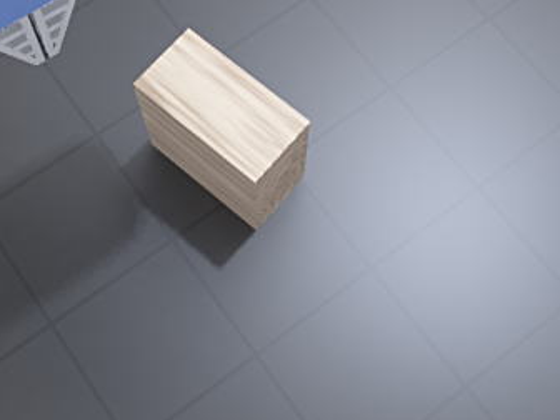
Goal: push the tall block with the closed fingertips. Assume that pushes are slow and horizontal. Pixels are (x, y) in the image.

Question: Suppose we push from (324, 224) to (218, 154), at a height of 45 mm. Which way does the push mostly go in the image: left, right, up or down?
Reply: left

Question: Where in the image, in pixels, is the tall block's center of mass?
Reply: (224, 133)

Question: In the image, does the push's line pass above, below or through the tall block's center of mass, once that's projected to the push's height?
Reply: Below it

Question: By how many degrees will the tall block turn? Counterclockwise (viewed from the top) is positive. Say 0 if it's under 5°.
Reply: -22
